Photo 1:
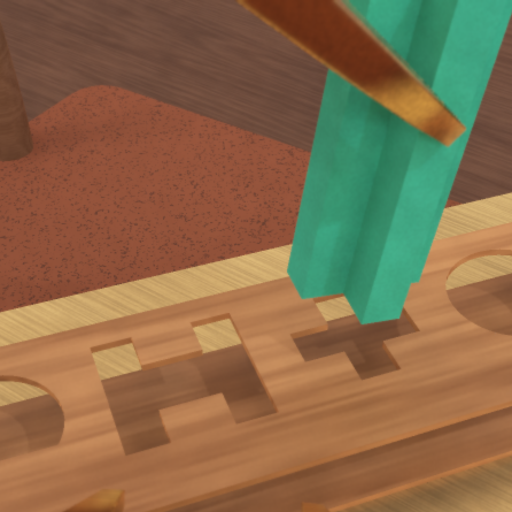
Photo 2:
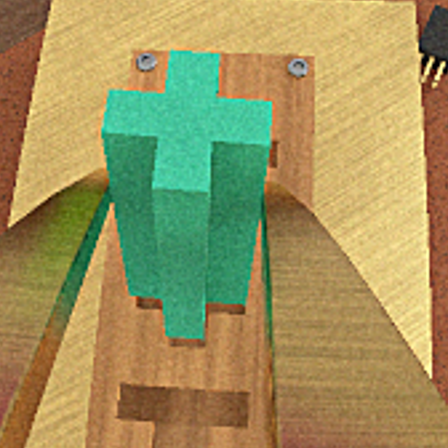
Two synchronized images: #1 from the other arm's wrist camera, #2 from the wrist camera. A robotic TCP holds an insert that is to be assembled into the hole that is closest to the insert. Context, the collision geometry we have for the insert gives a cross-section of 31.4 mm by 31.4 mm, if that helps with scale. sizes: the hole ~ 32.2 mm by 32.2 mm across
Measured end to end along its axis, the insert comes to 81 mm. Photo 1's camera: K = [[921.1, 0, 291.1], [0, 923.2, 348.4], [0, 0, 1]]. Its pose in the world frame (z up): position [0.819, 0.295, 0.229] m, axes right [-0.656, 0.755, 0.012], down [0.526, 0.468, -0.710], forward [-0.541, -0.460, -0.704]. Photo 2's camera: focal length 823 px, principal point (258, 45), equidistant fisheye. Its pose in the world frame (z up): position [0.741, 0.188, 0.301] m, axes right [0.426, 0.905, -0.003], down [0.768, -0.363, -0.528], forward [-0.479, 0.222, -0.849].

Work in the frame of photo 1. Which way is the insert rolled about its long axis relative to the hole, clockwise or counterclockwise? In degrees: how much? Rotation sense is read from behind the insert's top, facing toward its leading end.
0°

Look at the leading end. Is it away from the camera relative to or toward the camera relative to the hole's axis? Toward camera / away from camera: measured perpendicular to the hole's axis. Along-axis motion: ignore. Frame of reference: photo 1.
Toward

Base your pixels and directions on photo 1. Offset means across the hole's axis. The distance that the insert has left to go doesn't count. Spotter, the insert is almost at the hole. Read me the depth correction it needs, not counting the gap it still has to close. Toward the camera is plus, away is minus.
-2 mm

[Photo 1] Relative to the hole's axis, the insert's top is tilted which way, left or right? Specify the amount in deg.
Right, 9°

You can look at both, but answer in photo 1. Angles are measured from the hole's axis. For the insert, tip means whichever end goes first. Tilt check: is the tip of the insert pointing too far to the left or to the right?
left

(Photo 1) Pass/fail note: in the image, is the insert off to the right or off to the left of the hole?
Off to the left

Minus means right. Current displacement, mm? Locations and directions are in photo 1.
2 mm

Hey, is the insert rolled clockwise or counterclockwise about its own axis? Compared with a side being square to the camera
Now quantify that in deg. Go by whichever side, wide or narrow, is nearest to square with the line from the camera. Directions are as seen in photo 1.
Counterclockwise, 34°
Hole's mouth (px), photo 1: (355, 332)
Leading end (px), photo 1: (353, 276)
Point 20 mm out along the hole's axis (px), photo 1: (360, 273)
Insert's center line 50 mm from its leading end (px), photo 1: (404, 93)
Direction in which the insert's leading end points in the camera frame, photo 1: [-0.16, 0.69, 0.70]
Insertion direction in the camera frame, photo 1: [-0.01, 0.71, 0.70]
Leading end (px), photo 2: (189, 283)
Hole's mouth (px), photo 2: (191, 294)
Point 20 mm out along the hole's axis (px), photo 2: (185, 275)
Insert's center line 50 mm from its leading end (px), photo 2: (188, 195)
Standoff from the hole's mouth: 20 mm
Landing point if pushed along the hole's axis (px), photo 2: (194, 302)
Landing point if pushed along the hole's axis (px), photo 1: (348, 337)
